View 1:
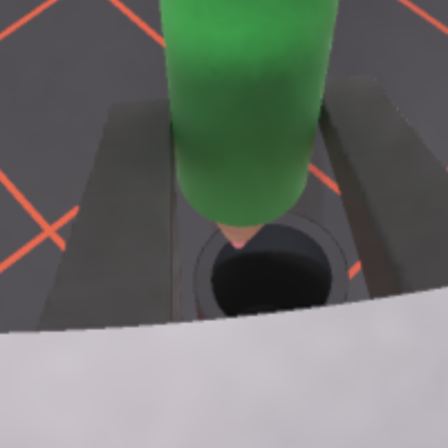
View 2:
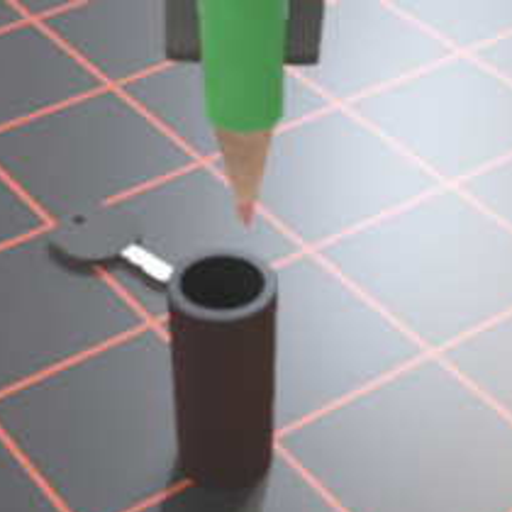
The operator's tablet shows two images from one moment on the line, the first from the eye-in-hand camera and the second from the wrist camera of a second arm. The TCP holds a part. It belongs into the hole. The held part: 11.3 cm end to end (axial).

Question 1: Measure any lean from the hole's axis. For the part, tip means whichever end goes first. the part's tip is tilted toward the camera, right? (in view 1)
no
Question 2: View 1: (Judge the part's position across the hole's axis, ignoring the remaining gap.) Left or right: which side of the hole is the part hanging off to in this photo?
left
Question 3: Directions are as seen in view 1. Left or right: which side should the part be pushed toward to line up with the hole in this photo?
right
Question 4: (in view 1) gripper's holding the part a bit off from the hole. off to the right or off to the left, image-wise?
to the left
